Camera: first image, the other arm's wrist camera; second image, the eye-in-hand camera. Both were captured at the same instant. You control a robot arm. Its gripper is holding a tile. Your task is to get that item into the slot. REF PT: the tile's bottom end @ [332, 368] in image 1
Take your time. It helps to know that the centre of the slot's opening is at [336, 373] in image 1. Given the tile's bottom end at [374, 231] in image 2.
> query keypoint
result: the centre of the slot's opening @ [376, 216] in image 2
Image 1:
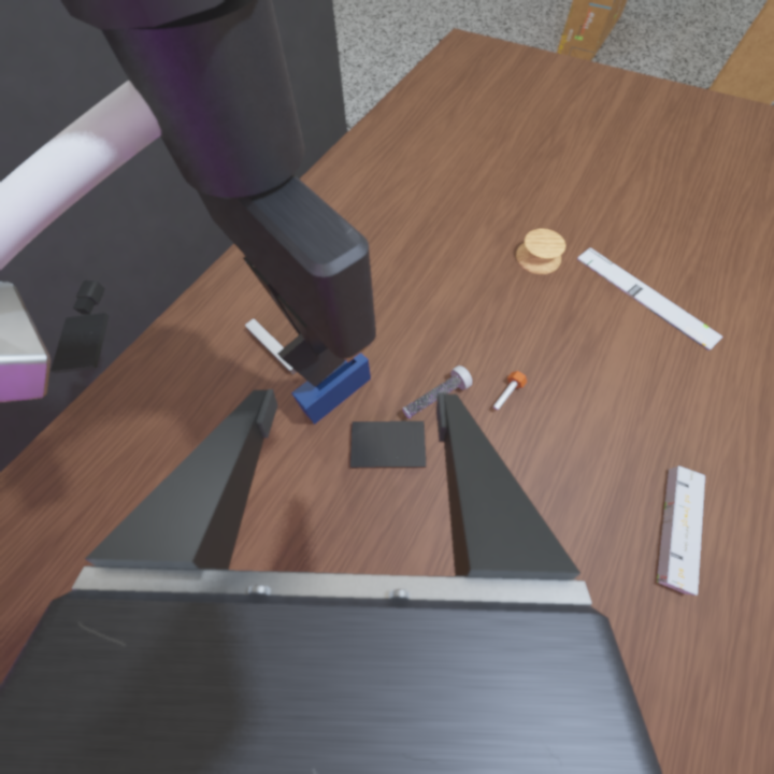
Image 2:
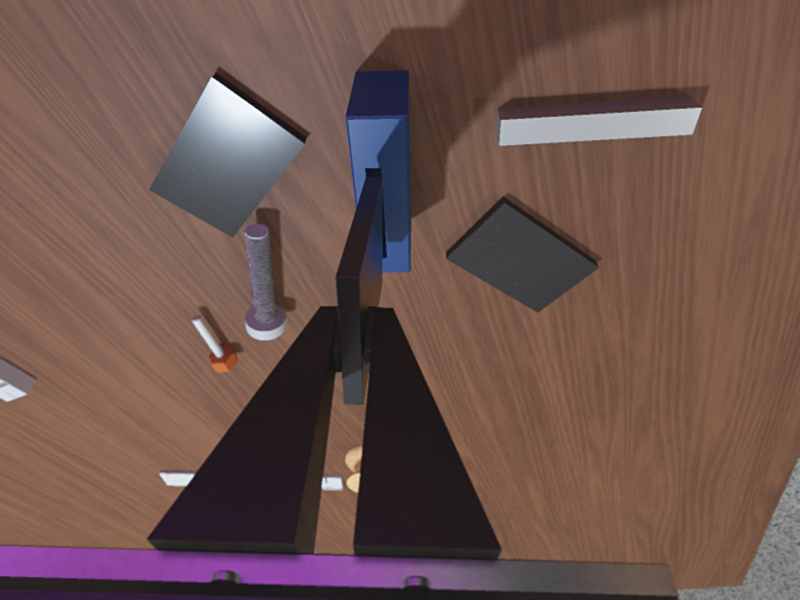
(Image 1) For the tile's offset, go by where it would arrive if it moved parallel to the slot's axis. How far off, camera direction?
1 mm too close to the camera.
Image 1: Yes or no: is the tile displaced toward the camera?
Yes
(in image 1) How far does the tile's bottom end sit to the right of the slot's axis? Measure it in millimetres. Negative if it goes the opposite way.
-2
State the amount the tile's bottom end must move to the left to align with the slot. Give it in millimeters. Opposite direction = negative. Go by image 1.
-2
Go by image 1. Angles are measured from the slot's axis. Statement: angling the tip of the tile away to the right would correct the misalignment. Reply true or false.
false
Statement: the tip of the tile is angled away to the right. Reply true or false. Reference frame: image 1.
true
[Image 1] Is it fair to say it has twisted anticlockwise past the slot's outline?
No
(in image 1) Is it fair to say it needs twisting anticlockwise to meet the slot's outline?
Yes
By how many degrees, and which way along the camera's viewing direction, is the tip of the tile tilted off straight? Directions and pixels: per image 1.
5.6° away from the camera
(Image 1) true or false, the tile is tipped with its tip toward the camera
false
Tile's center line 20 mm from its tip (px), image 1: [324, 360]
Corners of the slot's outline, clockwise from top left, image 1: [315, 386], [352, 357], [357, 361], [319, 391]
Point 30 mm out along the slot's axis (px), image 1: [331, 357]
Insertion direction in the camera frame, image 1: [0.02, 0.43, 0.90]
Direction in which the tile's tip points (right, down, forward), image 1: [0.15, 0.28, 0.95]
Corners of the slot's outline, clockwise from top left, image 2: [364, 168], [381, 167], [387, 258], [373, 258]
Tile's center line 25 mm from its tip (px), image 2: [367, 265]
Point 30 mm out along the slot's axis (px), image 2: [372, 266]
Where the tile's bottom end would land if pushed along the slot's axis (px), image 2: [376, 211]
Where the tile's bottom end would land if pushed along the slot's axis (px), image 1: [334, 375]
